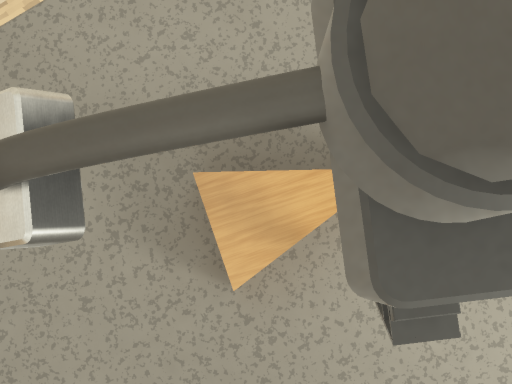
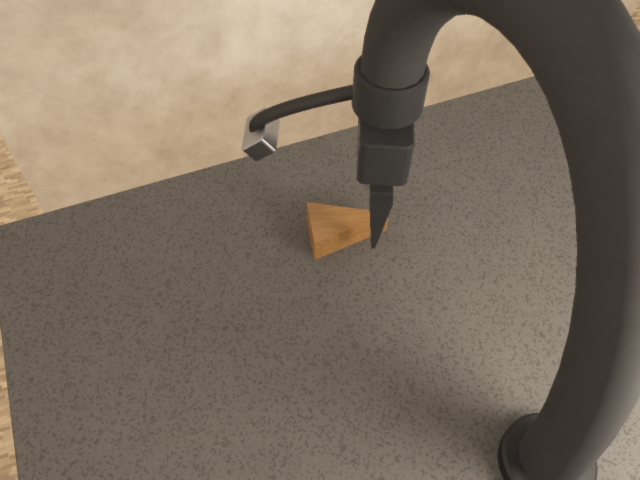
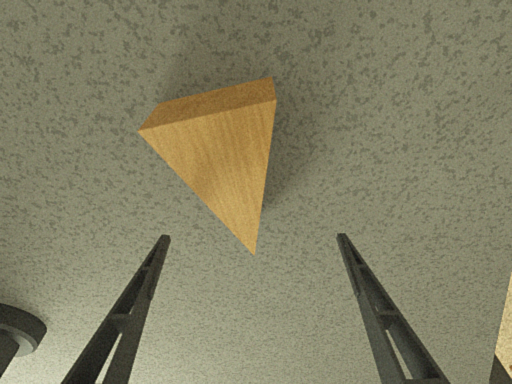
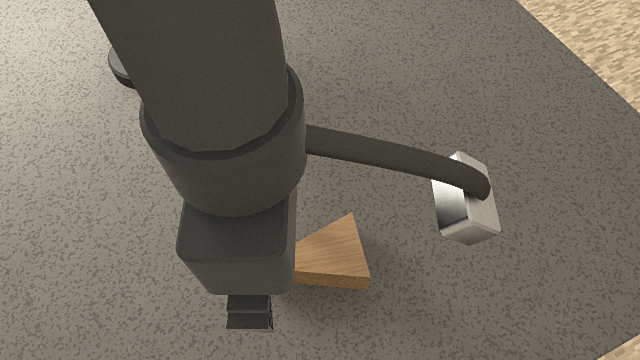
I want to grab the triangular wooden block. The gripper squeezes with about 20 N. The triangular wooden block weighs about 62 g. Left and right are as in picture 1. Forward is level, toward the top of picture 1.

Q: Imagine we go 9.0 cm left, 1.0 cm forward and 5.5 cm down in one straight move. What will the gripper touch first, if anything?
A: The triangular wooden block
